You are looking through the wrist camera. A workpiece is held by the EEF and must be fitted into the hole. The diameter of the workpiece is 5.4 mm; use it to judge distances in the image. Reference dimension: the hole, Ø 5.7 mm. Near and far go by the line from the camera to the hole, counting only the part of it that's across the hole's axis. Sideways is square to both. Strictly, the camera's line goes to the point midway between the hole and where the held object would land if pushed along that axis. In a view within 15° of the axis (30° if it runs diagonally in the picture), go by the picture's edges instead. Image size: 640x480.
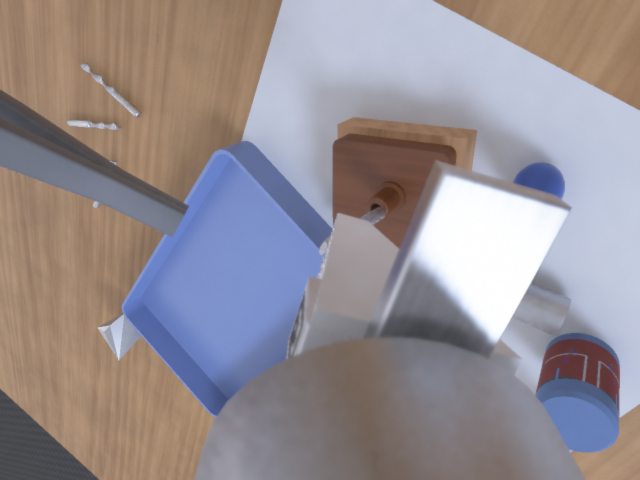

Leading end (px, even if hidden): (380, 212)
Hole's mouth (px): (376, 209)
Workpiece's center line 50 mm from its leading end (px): (333, 241)
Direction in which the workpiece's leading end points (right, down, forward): [0.45, -0.26, 0.86]
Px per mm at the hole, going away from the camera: 1.9
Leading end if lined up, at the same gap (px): (375, 209)
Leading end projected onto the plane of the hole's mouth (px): (380, 212)
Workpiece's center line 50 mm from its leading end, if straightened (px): (326, 260)
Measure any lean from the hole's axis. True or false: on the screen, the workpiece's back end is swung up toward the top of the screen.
True
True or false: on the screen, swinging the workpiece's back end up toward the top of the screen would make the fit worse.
True
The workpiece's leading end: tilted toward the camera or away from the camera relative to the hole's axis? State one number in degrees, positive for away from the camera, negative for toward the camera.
8.8
